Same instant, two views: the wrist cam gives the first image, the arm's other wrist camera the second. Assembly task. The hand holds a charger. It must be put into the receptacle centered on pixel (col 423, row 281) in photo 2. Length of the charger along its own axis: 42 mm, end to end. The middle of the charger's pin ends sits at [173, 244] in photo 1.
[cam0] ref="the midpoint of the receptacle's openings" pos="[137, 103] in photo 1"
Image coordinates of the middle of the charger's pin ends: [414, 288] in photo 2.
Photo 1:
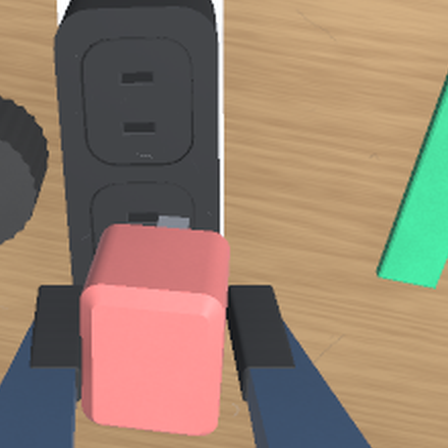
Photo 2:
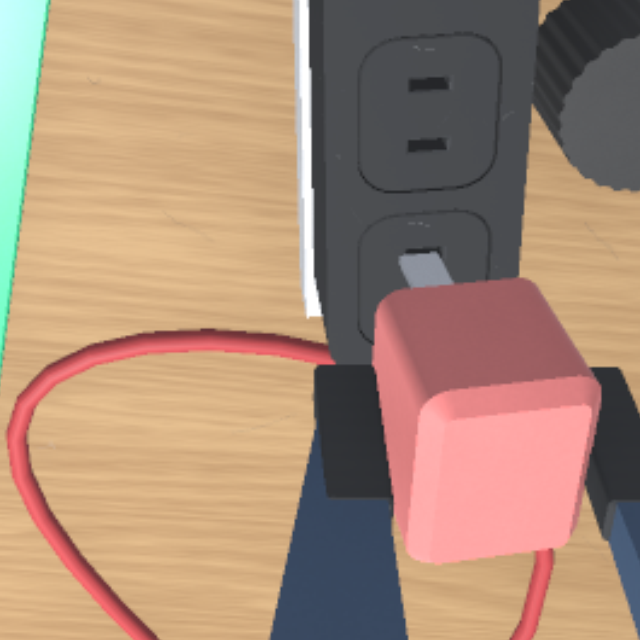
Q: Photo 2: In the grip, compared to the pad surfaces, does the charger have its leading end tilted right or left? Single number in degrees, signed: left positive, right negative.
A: +10
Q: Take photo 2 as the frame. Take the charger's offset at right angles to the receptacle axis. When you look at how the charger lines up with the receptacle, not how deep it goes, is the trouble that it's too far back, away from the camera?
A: No
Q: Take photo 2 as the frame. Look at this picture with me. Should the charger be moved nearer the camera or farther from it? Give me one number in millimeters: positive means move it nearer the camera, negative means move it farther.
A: -23 mm
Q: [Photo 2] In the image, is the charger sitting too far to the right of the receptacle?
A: No
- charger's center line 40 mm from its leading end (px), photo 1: [150, 362]
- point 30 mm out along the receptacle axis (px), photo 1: [130, 158]
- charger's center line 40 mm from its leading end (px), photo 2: [502, 472]
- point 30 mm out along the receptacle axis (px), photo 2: [460, 388]
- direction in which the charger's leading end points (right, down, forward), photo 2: [-0.17, -0.43, 0.89]
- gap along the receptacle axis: 29 mm
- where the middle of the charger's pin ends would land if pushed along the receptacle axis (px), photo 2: [383, 192]
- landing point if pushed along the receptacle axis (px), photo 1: [175, 183]
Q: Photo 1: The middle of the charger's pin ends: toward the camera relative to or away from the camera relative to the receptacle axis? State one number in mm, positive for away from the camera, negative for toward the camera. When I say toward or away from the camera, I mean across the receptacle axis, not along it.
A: +20
